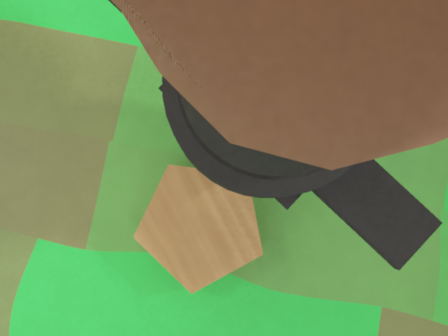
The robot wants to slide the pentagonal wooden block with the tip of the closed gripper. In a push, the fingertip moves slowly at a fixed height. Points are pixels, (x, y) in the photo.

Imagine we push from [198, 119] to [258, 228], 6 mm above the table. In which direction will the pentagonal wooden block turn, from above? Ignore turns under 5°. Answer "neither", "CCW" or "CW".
CW
